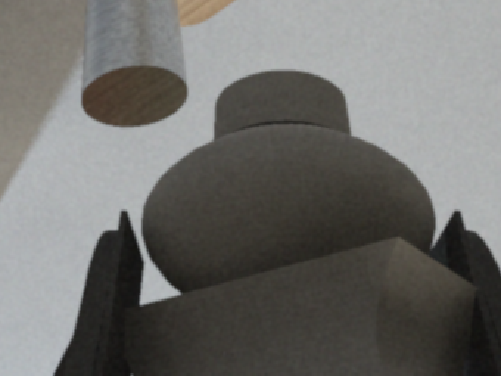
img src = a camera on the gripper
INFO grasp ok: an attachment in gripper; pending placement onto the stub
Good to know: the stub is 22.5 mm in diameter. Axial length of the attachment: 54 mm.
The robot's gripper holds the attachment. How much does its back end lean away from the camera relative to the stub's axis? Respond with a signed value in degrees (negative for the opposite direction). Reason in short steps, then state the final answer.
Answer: If it were straight, the attachment would be seen about 59° from end-on
It's seen about 59° from end-on
Its back end leans 59 - 59 = 0°
=> 0

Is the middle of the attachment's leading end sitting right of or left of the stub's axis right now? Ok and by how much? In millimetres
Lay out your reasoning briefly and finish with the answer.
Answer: Leading end at (280, 107), stub at (135, 98)
Gap along the axis ≈ 7.6 mm
Pushed straight on, it lands at (272, 77)
Its miss has a component of 138.6 px right
Scale that way ≈ 4.62 px/mm
Offset = 138.6 / 4.62 = 30.0 mm
=> Right, 30.0 mm

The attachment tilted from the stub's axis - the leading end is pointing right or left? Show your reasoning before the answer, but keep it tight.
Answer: Leading end at (280, 107)
30 mm back along its center line: (288, 266)
If it were straight, that would be at (320, 262)
The difference has a component of 31.7 px left
At about 5.84 px/mm, that's 31.7 / 5.84 = 5.4 mm
Its back end leans asin(5.4 / 30) = 10° that way, so its leading end points right
=> Right
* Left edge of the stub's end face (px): (82, 107)
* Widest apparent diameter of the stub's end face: 107 px
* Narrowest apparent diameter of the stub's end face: 61 px
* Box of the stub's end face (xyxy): [81, 65, 187, 127]
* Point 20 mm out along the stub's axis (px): (138, 191)
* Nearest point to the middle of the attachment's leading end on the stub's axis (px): (136, 130)
